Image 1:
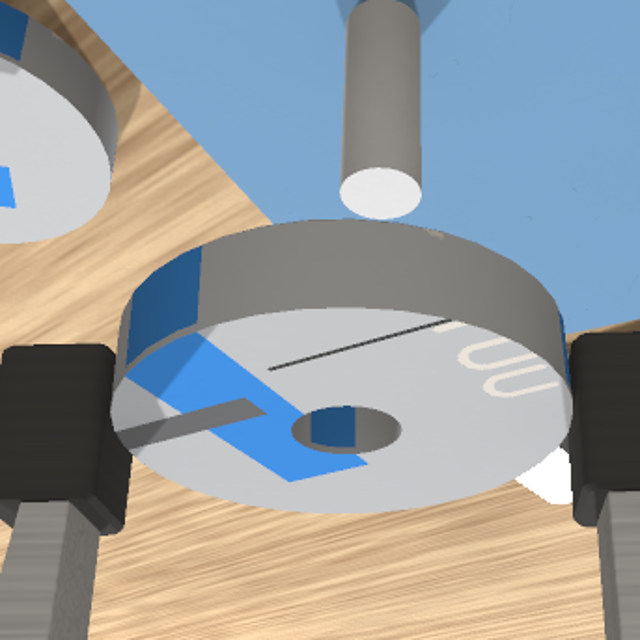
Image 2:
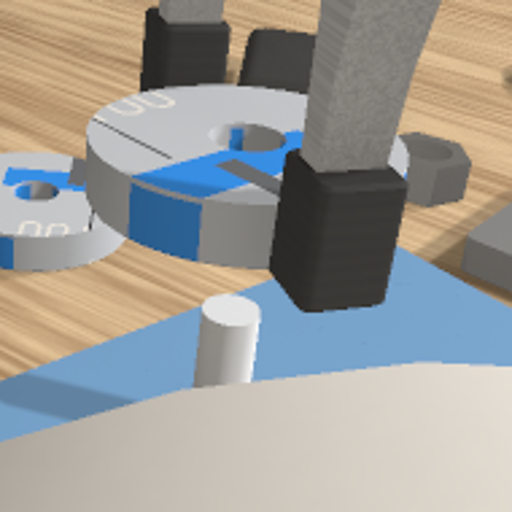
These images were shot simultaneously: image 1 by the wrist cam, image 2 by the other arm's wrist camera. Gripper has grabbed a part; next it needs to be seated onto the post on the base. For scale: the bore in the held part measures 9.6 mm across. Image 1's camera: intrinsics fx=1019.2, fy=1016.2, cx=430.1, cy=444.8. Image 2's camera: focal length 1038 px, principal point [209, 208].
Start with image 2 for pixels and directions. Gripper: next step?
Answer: Move the part 3.2 mm to the far side. Then guide it straight on.
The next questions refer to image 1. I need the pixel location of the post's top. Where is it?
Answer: [380, 194]
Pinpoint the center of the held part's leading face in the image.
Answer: [346, 353]
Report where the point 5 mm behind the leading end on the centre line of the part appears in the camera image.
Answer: [346, 402]
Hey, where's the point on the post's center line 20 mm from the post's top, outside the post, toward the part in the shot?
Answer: [377, 372]
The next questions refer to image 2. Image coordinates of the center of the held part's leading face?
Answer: [242, 195]
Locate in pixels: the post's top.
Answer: [231, 309]
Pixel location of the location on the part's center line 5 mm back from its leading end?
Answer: [245, 158]
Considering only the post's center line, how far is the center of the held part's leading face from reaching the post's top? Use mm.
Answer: 18.9 mm
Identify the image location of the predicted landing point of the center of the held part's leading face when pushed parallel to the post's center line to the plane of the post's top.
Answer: [225, 322]
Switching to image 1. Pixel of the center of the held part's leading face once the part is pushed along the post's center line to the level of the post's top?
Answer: [351, 183]
